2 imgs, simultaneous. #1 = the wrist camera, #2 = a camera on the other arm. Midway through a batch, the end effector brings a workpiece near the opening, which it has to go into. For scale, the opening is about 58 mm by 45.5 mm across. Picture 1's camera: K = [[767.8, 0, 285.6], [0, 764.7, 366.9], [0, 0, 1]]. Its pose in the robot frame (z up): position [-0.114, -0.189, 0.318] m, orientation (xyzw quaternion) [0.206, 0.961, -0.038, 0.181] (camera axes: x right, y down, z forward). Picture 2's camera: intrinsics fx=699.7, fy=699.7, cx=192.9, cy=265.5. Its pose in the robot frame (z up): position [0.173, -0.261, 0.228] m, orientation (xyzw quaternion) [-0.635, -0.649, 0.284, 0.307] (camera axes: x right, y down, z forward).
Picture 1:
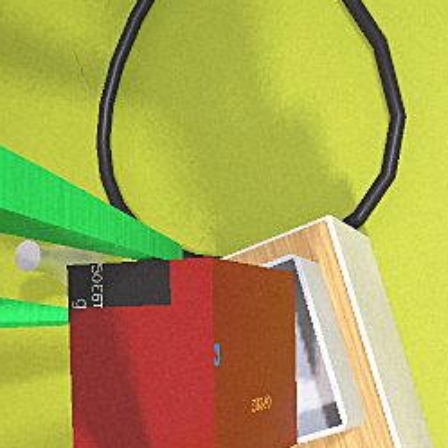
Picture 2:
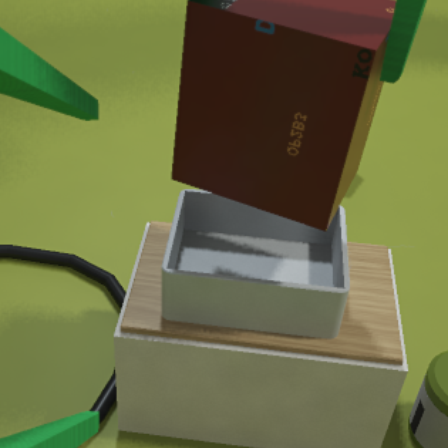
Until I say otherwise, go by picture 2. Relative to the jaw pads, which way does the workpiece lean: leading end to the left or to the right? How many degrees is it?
left, 3°
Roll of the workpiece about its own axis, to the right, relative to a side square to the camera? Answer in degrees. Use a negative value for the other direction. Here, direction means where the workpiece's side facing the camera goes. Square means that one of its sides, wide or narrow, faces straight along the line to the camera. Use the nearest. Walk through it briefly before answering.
Across its leading end, its midline runs from [196, 151] to [342, 199]
Square to the camera, that would run from [190, 160] to [345, 189]
So it's rolled about 14° to the left
=> -14
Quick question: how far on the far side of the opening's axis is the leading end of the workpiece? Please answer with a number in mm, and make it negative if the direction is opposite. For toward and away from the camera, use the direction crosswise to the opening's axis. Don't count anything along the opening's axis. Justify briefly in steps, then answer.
Picture 2: leading end at [267, 174], opening at [258, 235]
Picture 1: leading end at [235, 358], opening at [257, 360]
Let g be the gap along the axis, d the offset away from picture 2's camera, and s the offset to the right in picture 2
s ≈ 0.4 mm
In picture 2 it looks 20.3 mm out along the axis: 0.79 g + 0.61 d = 20.3
In picture 1 it looks 6.7 mm out along the axis: 0.4 g - 0.88 d - 0.27 s = 6.7
Solving: g = 23.4 mm, d = 2.9 mm
=> 2.9
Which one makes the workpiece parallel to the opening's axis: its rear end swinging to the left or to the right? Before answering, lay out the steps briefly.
Leading end at [267, 174]
50 mm back along its center line: [296, 27]
If it were straight, that would be at [286, 26]
The difference has a component of 10.1 px to the right
At about 3.53 px/mm, that's 10.1 / 3.53 = 2.9 mm
Its rear end leans asin(2.9 / 50) = 3° that way, so its leading end points to the left
=> left
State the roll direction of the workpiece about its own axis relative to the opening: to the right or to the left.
left
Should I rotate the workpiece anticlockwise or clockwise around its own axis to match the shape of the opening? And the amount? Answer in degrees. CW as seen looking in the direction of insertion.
anticlockwise, 17°
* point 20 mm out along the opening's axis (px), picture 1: [232, 360]
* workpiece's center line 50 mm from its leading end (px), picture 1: [154, 367]
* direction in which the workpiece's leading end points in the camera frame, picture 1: [0.34, -0.06, 0.94]
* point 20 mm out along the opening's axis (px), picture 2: [264, 188]
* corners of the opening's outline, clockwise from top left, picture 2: [185, 190], [339, 206], [344, 288], [166, 268]
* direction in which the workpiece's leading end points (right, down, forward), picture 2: [-0.10, 0.75, 0.65]
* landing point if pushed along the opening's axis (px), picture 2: [260, 230]
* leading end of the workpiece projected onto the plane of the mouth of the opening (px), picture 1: [265, 359]
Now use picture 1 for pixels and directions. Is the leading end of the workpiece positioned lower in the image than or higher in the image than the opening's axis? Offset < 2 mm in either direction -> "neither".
neither
